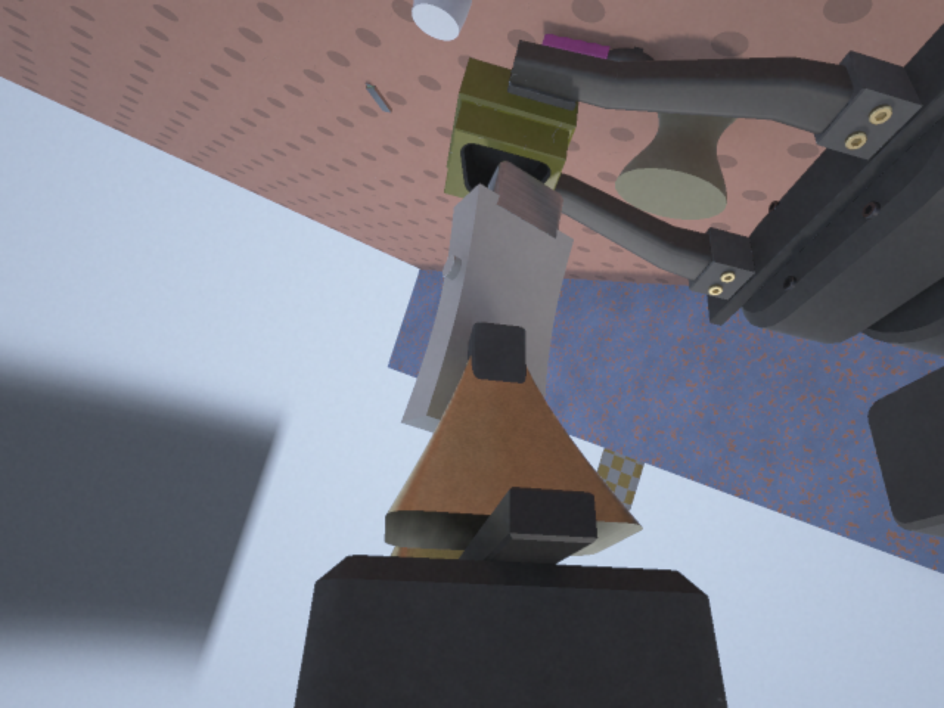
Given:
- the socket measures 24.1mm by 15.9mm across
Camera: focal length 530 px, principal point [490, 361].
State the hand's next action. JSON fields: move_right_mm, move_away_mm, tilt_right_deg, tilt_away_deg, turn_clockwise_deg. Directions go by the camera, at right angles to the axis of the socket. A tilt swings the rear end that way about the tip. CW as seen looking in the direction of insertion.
{"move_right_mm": -6.1, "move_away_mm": 1.4, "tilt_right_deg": 1, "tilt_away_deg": -10, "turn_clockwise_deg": -23}
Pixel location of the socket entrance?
[501, 178]
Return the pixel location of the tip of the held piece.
[521, 189]
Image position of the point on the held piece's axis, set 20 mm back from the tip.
[509, 250]
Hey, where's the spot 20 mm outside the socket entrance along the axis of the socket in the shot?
[491, 227]
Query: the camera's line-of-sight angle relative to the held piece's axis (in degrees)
51
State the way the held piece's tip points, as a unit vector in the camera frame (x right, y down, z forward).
[0.18, -0.92, 0.35]
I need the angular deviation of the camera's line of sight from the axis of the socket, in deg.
40
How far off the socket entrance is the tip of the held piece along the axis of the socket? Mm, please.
4.8 mm
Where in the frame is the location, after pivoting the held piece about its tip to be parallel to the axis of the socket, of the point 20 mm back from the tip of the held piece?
[512, 241]
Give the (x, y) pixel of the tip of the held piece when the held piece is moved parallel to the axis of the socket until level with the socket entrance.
[523, 177]
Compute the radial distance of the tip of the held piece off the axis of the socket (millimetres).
6.2
